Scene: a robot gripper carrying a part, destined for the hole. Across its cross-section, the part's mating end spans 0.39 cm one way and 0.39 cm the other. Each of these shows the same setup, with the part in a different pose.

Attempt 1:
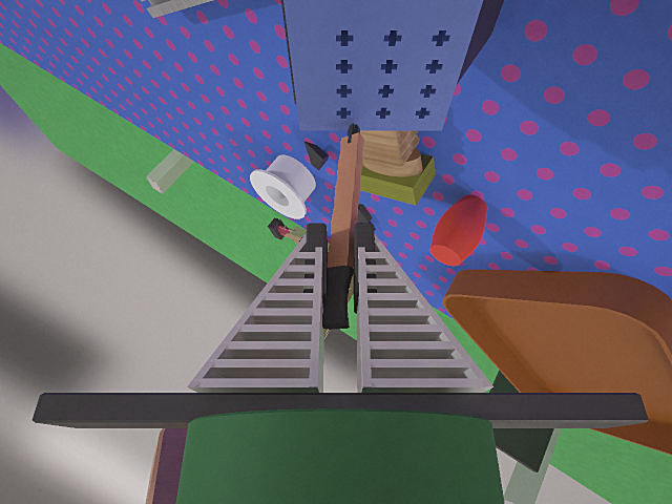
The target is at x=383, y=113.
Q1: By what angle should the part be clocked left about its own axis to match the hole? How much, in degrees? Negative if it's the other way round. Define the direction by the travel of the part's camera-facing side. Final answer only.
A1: -29

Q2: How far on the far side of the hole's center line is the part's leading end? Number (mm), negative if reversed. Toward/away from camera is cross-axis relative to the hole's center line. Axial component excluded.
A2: 3

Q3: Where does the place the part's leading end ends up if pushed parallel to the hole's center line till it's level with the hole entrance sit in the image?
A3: x=354, y=122

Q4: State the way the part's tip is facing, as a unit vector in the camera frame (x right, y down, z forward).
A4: [0.09, -0.90, 0.42]

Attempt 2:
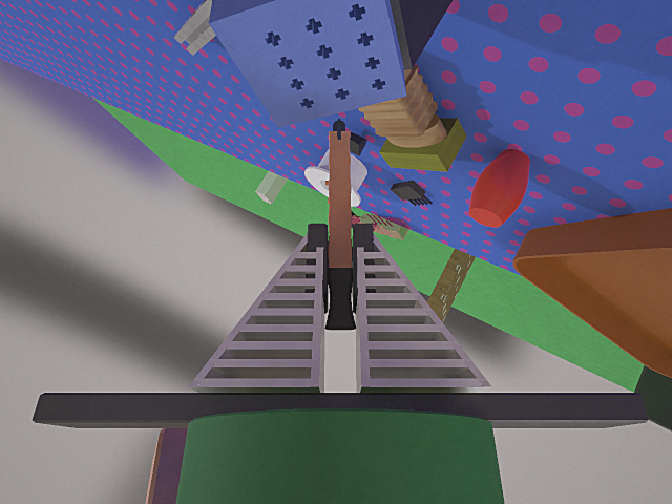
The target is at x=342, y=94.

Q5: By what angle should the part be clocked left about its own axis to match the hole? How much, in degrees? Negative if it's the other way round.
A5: 18

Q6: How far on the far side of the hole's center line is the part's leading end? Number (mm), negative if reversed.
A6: 0

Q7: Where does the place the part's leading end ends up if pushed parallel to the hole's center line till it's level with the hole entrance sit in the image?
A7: x=338, y=93

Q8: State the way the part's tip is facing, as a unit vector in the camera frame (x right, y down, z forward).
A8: [-0.01, -0.93, 0.38]

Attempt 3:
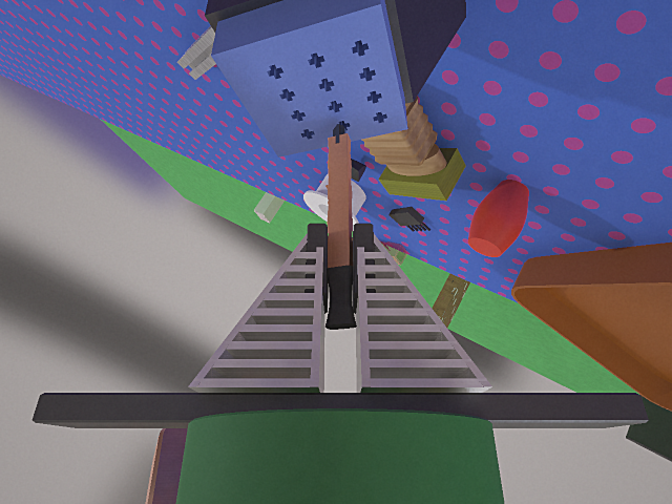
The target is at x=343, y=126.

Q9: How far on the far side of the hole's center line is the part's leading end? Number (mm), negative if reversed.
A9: -2

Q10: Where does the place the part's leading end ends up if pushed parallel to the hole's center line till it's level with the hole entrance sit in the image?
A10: x=339, y=121

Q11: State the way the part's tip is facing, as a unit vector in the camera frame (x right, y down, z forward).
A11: [-0.01, -0.90, 0.43]

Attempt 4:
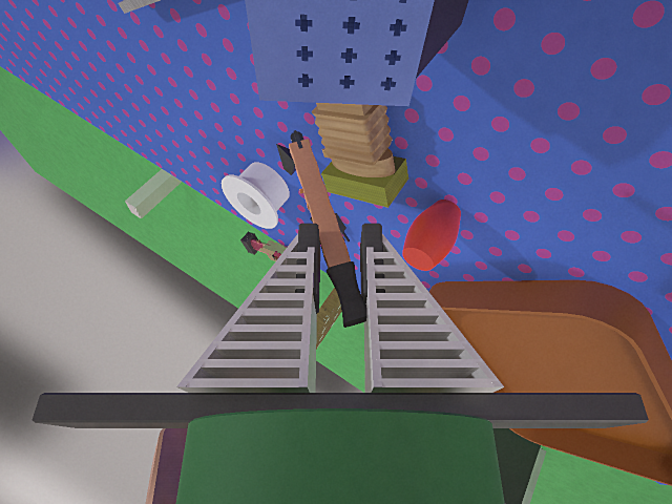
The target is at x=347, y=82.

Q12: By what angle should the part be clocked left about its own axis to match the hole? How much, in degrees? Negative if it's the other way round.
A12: -5

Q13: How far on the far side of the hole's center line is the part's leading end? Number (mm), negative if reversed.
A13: 16

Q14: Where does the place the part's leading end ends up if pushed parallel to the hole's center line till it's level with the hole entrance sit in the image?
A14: x=296, y=121

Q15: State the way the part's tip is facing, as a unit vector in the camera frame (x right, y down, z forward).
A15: [-0.29, -0.85, 0.44]

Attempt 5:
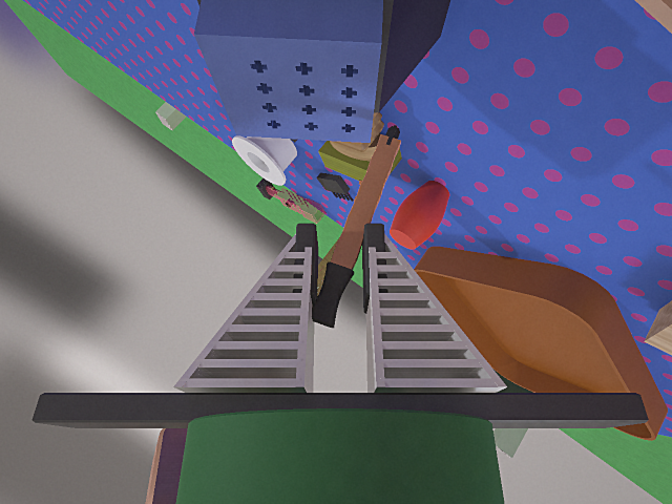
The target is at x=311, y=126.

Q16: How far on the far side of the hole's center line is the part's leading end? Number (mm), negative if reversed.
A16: -6

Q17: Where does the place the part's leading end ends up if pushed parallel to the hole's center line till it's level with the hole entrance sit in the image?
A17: x=395, y=120

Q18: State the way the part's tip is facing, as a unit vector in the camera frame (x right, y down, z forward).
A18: [0.34, -0.87, 0.36]

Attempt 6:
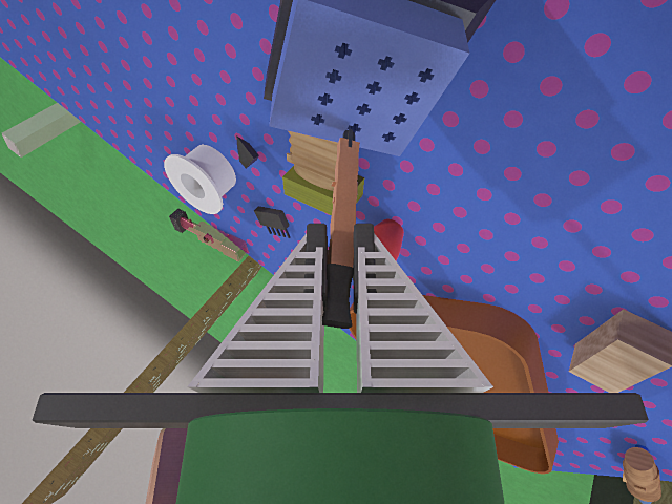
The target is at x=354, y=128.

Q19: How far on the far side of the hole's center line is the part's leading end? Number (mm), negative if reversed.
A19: 0

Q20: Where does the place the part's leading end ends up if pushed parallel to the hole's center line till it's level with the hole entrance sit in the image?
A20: x=349, y=128

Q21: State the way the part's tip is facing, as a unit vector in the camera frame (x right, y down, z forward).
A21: [0.06, -0.88, 0.48]
